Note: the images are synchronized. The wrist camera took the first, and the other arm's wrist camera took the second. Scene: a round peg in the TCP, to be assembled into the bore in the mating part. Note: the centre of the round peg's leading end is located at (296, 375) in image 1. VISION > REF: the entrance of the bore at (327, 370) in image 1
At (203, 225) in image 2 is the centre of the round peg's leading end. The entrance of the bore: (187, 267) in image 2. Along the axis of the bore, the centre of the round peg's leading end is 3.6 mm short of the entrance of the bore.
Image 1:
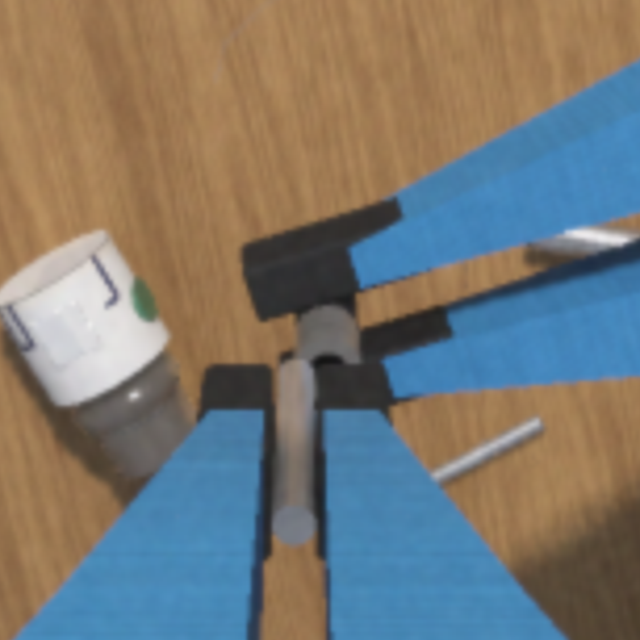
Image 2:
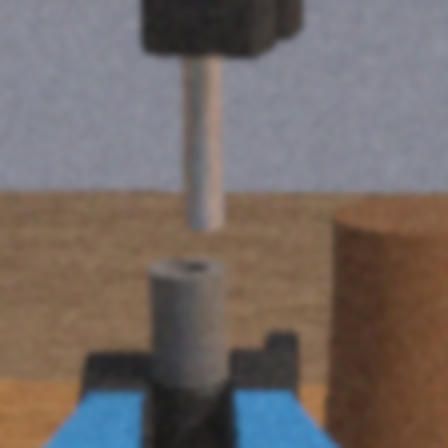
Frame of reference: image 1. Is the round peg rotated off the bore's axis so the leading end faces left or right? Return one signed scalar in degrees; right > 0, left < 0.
0
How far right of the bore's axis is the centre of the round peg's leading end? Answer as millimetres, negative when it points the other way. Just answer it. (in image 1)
-3.7
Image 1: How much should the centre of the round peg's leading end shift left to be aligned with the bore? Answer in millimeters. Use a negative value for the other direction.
-3.7
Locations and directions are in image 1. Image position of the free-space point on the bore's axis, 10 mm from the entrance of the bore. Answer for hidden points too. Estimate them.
(328, 402)
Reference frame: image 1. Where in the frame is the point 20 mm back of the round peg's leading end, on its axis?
(295, 443)
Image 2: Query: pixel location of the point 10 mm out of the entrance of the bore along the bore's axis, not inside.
(185, 172)
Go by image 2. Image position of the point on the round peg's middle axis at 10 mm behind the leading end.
(202, 130)
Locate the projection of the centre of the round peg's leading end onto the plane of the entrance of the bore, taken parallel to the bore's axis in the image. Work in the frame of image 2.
(203, 258)
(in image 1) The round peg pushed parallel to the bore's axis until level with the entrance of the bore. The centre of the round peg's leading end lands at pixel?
(296, 364)
